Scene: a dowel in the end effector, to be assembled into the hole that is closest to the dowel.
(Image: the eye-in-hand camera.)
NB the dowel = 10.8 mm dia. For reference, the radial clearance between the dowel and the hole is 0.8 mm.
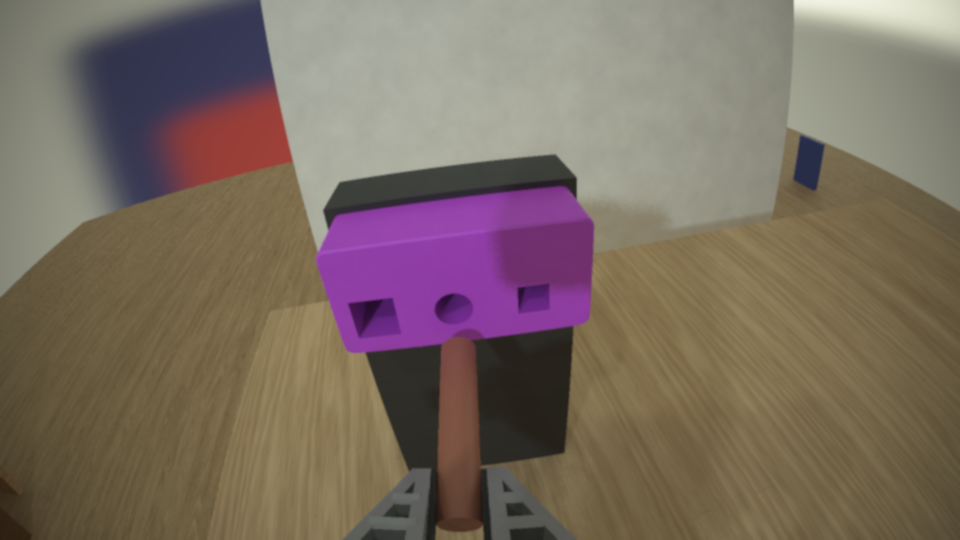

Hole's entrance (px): [453, 309]
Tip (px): [458, 348]
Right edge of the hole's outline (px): [473, 308]
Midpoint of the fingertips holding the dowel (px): [459, 476]
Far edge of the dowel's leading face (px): [459, 359]
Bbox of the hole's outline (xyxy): [434, 293, 473, 324]
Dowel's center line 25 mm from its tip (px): [458, 414]
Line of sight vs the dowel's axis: 47°
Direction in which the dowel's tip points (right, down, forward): [-0.03, -0.60, 0.80]
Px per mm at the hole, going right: 3.1
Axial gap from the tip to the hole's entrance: 9.1 mm
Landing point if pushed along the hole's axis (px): [457, 330]
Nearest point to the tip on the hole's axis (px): [455, 327]
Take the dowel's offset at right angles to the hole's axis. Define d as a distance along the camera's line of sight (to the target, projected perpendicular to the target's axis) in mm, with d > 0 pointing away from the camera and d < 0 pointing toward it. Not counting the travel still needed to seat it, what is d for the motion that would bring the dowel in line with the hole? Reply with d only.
-8.9
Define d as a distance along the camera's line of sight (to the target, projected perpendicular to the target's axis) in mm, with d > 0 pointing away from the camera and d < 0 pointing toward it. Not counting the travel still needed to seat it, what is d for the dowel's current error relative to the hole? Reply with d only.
8.9
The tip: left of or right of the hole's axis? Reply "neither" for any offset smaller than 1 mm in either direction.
neither
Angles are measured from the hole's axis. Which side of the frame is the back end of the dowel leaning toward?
Left
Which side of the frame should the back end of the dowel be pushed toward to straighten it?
Right
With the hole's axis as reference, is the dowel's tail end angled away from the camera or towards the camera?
Away
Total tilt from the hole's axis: 7°
